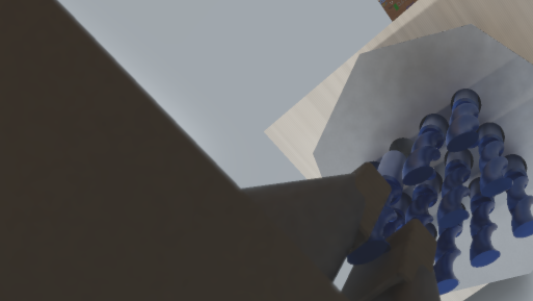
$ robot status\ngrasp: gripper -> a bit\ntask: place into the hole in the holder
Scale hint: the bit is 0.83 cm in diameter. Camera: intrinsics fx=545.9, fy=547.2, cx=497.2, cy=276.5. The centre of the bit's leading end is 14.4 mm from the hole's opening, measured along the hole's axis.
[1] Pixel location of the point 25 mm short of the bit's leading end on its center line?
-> (389, 181)
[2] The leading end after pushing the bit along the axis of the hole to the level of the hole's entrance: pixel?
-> (400, 152)
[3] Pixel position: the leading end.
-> (394, 162)
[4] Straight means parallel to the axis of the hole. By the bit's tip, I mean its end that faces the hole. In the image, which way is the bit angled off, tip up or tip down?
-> Tip down
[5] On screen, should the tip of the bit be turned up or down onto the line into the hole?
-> up
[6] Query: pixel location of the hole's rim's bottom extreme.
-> (405, 167)
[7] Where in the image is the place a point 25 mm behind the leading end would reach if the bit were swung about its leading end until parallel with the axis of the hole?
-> (383, 184)
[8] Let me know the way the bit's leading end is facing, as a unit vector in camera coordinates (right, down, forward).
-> [-0.11, -0.39, 0.91]
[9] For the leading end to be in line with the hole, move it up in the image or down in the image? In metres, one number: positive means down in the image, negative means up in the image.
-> 0.0000
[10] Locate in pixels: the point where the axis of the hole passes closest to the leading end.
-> (398, 162)
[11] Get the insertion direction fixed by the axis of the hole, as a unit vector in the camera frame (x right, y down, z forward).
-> [-0.04, -0.43, 0.90]
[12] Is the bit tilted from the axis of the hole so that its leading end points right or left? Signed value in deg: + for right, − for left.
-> -4
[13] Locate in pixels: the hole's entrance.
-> (404, 152)
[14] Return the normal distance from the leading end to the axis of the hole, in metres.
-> 0.0013
